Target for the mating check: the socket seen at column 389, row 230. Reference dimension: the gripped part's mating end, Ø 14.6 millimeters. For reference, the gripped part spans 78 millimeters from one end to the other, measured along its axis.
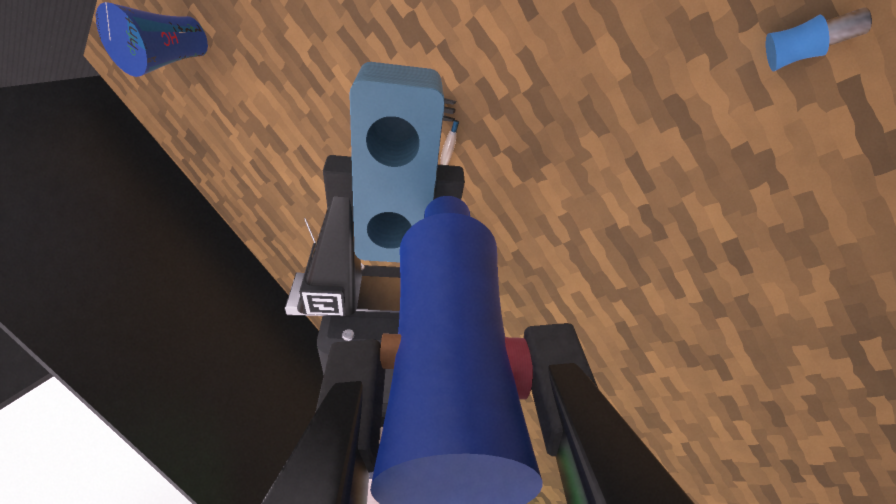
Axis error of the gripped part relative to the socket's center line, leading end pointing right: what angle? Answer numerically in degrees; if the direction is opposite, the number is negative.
+2

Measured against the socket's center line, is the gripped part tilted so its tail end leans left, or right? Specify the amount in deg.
2° left

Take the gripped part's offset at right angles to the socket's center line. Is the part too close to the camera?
Yes.

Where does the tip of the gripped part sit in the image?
(447, 214)

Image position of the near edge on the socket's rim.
(388, 211)

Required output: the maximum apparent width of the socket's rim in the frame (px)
46

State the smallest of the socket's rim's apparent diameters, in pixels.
36

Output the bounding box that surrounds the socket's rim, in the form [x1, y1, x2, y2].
[366, 211, 412, 248]

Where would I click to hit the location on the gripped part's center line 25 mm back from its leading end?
(448, 267)

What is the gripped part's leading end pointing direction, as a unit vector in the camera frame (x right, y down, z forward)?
[-0.02, -0.62, 0.78]

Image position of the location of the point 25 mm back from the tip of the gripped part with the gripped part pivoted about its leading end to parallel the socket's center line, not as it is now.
(452, 266)

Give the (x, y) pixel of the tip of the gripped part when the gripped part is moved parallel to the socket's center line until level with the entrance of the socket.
(446, 207)

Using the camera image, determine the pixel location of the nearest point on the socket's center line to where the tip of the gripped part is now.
(389, 237)
